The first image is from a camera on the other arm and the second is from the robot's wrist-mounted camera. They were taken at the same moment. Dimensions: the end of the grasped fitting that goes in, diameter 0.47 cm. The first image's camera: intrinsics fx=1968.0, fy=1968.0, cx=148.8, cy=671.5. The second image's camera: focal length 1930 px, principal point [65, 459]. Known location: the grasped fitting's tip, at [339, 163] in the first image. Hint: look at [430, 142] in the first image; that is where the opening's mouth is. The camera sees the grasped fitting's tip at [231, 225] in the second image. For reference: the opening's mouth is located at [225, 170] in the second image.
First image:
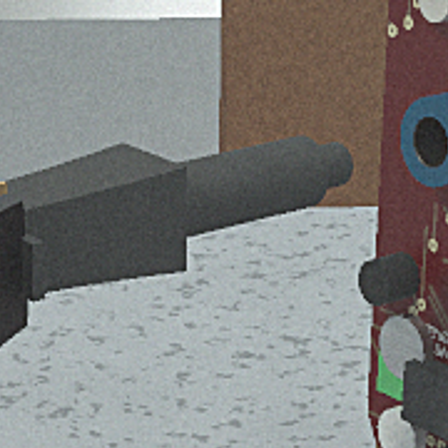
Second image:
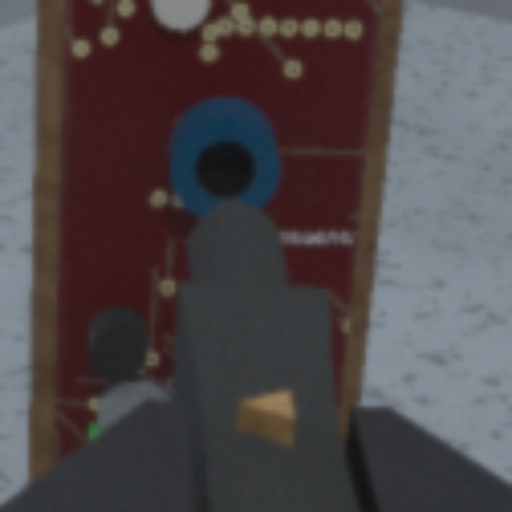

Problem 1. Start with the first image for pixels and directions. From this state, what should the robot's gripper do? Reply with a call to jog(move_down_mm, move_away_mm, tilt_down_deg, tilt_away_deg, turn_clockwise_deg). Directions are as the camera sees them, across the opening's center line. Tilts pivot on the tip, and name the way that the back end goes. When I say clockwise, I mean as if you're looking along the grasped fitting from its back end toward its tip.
jog(0.0, -0.1, 0, 0, 0)

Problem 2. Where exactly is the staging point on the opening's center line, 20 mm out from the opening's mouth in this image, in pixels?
[292, 174]

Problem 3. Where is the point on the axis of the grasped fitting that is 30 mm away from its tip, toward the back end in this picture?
[112, 216]

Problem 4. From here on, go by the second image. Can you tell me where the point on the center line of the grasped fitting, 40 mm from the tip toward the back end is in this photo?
[262, 452]

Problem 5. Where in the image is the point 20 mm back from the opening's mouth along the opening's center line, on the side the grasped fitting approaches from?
[237, 256]

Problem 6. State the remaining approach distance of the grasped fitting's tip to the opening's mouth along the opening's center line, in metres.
0.0133 m

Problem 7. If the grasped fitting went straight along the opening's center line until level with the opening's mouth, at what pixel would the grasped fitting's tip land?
[224, 170]

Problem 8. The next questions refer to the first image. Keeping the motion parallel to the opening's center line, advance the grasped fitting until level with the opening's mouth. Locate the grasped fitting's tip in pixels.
[429, 142]
